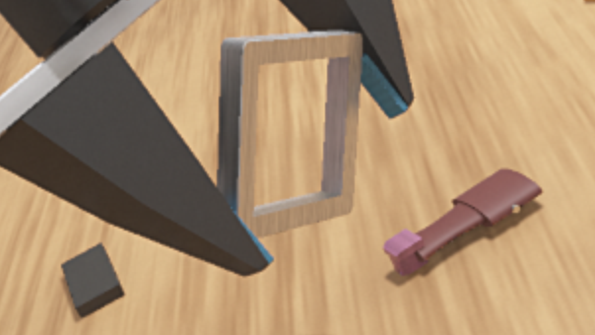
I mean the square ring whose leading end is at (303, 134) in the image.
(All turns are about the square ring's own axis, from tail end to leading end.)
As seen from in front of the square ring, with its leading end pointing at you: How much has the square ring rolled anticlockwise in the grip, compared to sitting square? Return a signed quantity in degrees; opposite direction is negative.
-30
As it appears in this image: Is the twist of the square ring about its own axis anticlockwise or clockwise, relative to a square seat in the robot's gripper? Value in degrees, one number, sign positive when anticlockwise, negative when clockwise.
-30
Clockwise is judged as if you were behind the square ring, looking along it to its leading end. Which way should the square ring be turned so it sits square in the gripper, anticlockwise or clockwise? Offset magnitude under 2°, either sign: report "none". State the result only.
clockwise
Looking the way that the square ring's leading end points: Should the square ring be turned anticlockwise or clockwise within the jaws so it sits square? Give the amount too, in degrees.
30° clockwise
